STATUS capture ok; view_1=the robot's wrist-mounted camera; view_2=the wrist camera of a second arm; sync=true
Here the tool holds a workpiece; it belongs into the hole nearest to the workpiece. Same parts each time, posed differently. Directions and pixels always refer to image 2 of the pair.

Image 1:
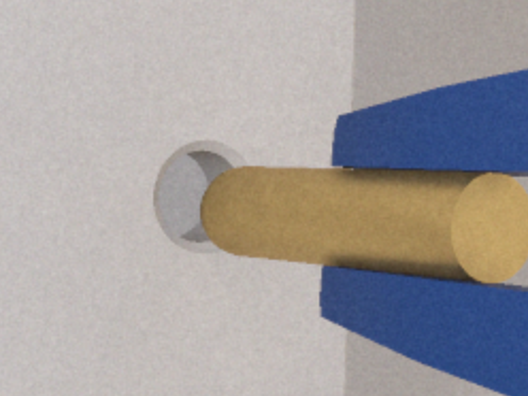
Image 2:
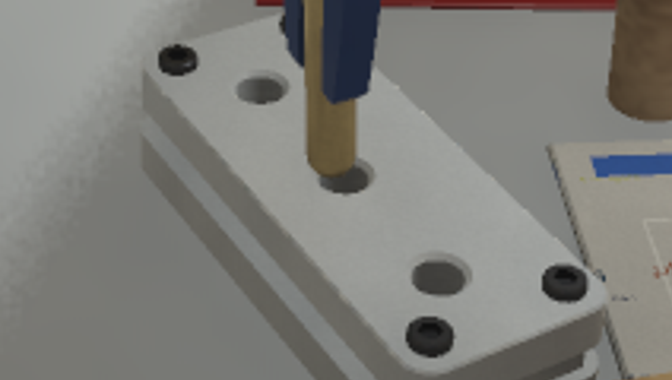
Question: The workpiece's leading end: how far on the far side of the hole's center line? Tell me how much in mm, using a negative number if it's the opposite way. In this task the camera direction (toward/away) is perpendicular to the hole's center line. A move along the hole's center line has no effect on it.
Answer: 0.1
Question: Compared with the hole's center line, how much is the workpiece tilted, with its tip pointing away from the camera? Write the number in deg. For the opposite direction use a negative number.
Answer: 2
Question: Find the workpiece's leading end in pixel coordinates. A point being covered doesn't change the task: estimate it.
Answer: (331, 172)

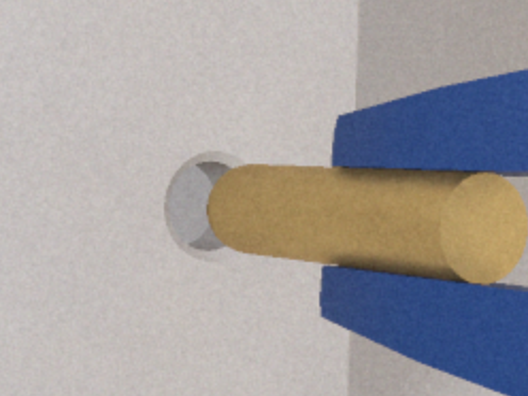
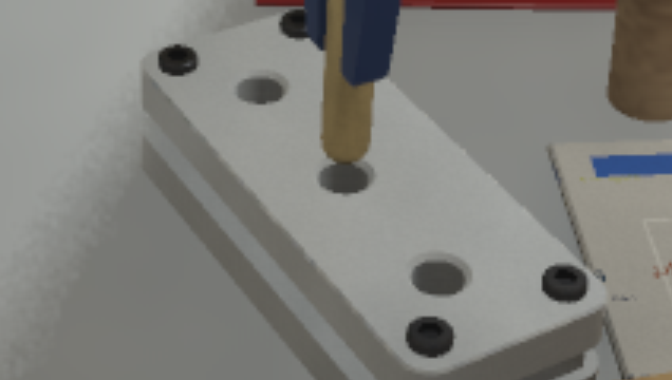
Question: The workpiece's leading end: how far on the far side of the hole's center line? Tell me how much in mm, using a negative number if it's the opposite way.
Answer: 0.0
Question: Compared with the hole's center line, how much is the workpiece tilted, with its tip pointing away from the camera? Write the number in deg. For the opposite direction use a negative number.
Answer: 0
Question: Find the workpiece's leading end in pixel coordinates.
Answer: (344, 159)

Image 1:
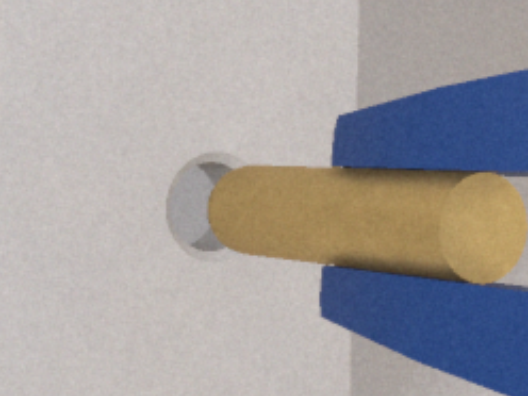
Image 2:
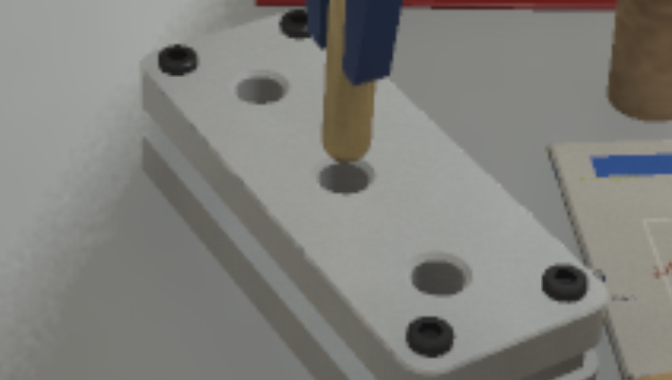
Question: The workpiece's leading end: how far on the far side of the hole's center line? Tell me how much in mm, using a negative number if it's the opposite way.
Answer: 0.1
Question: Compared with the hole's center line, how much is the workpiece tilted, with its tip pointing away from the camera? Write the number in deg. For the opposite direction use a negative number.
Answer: 0
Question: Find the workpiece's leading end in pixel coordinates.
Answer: (345, 157)

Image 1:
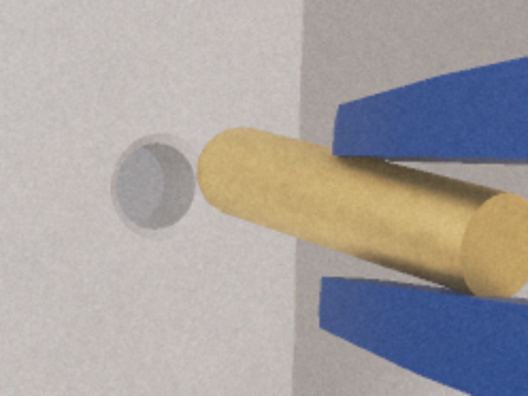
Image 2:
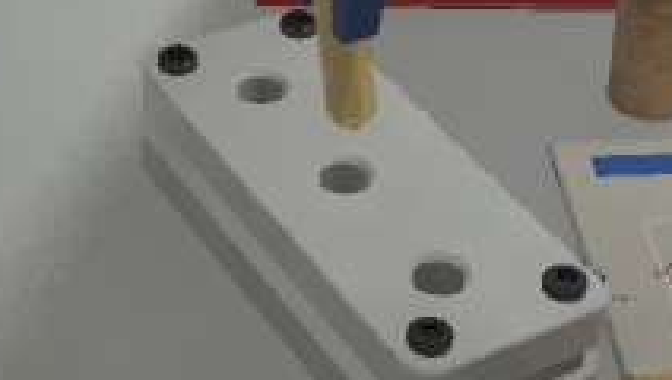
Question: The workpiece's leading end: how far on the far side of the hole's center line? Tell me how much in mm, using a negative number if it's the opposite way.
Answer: -1.7
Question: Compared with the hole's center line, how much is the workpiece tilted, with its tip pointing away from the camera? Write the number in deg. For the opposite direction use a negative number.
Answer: -4
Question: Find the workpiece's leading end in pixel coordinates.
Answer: (353, 125)

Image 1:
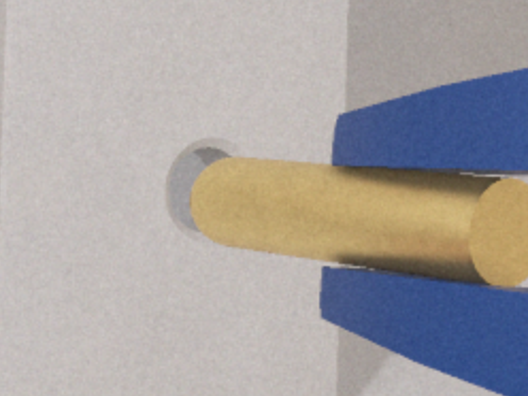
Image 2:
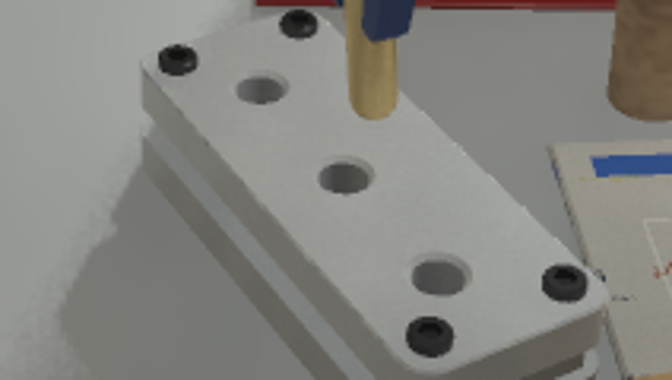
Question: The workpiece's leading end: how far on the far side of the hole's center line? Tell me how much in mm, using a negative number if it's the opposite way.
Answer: 3.1
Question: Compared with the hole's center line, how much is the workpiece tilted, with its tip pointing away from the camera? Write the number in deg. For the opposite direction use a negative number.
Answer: 2
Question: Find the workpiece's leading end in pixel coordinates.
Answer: (374, 115)
